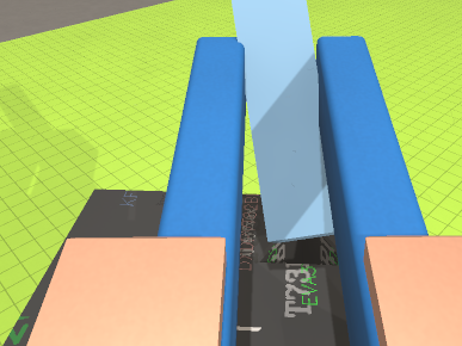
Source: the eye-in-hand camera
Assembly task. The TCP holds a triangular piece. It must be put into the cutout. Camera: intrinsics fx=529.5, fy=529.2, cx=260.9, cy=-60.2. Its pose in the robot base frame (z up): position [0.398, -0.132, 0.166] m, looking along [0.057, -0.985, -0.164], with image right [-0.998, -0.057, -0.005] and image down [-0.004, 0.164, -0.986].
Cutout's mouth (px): (303, 243)
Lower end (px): (304, 230)
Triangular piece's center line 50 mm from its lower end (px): (272, 24)
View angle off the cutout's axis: 51°
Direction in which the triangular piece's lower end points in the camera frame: [0.15, 0.99, -0.05]
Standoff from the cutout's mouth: 8.2 mm
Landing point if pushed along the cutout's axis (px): (304, 260)
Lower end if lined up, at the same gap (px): (303, 214)
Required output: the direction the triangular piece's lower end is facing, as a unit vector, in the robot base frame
[-0.16, 0.20, -0.97]
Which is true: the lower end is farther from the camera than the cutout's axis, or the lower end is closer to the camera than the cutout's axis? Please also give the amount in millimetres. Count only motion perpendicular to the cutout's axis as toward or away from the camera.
Closer, 5.8 mm
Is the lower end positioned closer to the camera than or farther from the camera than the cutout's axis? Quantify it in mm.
Closer, 5.8 mm
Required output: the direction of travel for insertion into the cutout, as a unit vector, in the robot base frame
[0.00, 0.00, -1.00]
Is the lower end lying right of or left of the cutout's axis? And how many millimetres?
Right, 0.4 mm
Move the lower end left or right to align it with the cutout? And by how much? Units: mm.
Left, 0.4 mm
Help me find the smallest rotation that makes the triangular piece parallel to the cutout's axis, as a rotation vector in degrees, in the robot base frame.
[-12, -9, 0]
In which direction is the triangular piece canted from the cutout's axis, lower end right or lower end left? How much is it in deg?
Right, 9°
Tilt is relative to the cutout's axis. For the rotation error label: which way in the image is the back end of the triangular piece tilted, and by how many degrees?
Left, 9°
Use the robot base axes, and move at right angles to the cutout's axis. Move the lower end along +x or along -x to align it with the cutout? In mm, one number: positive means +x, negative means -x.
+0.2
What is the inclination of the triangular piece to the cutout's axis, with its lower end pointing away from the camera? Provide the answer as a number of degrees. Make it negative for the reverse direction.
-11
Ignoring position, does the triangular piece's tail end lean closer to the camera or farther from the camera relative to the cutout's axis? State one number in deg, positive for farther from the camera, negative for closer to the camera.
+11
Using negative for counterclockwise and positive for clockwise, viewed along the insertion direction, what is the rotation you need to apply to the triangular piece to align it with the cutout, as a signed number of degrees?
+3°
